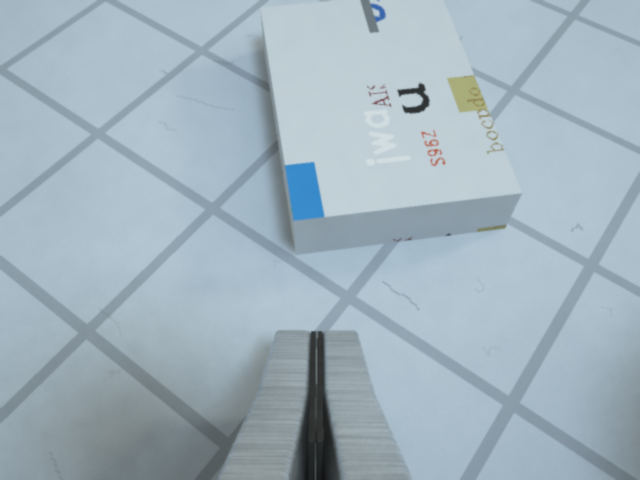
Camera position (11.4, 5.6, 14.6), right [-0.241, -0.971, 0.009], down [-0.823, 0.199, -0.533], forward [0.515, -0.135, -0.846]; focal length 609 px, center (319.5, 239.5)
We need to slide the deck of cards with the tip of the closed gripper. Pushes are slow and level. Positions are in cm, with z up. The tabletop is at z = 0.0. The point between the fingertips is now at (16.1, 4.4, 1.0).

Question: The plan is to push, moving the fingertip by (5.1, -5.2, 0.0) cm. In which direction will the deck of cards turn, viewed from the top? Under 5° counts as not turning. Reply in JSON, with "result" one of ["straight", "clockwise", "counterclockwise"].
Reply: {"result": "counterclockwise"}

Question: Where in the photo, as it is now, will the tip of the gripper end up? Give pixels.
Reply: (451, 166)

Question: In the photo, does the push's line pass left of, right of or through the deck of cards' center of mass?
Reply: Right of it
